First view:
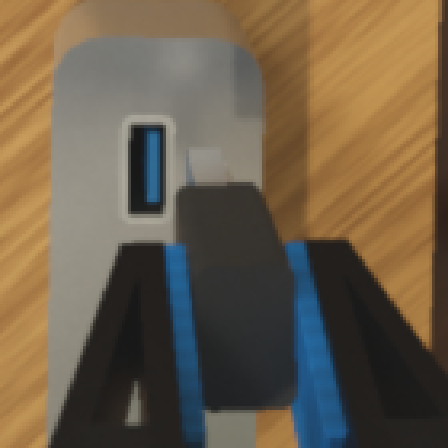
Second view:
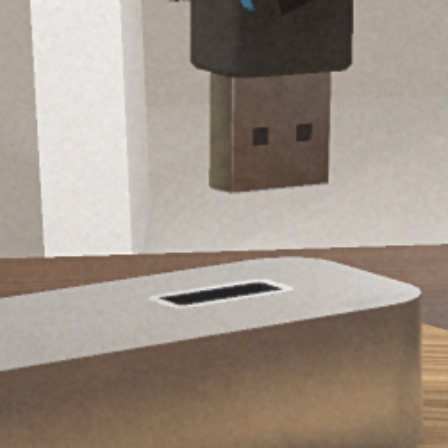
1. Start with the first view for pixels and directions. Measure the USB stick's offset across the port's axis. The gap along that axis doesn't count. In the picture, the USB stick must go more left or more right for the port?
More left
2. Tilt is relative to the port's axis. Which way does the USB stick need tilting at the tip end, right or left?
Right
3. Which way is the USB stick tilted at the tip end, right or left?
Left
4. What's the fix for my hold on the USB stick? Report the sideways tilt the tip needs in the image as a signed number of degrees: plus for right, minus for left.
2°
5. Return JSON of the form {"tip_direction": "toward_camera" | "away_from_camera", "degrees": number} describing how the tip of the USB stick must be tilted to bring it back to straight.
{"tip_direction": "toward_camera", "degrees": 2}
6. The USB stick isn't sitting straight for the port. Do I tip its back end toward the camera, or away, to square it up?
Away
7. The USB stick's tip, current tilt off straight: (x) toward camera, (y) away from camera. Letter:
y
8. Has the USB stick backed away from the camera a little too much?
No
